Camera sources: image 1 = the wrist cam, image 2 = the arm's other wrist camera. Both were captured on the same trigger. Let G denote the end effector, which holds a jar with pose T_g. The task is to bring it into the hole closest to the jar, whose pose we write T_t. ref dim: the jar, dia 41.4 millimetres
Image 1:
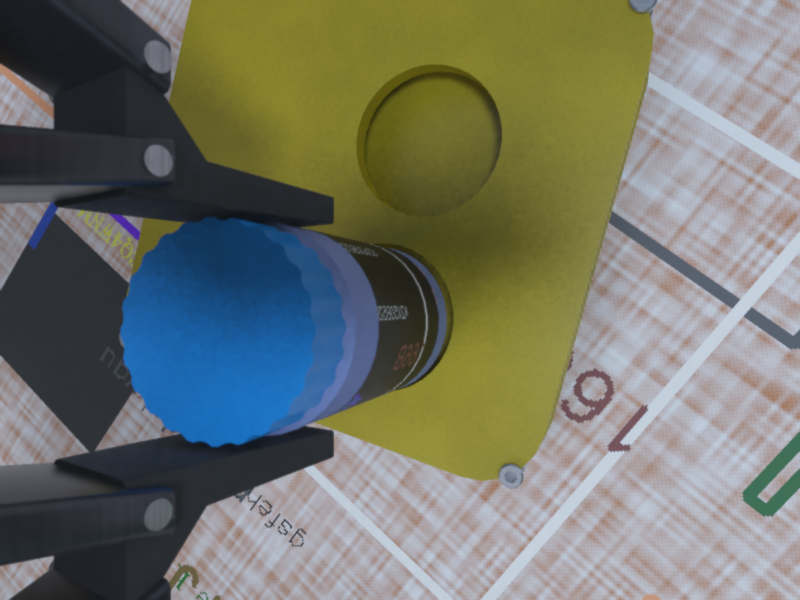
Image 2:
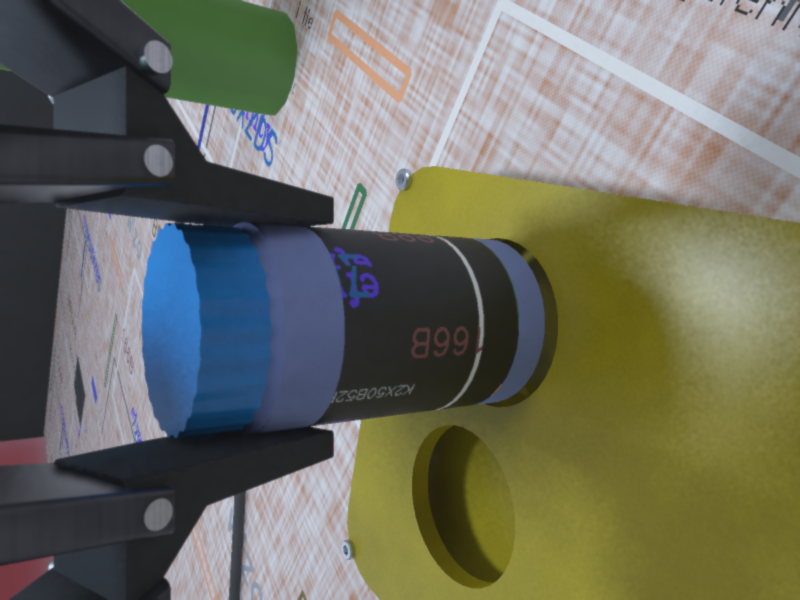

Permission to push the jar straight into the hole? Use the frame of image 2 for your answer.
Yes. It's lined up and straight, so push it straight in.
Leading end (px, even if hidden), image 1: (379, 319)
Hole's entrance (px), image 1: (381, 317)
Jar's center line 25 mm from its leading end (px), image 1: (344, 321)
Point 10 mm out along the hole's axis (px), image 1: (368, 318)
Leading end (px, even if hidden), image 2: (488, 320)
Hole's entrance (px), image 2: (492, 322)
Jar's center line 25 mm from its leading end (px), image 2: (410, 322)
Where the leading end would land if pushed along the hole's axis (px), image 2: (492, 320)
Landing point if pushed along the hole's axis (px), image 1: (381, 319)
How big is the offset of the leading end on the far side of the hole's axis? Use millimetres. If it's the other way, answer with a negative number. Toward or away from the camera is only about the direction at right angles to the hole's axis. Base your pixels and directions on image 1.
0.0
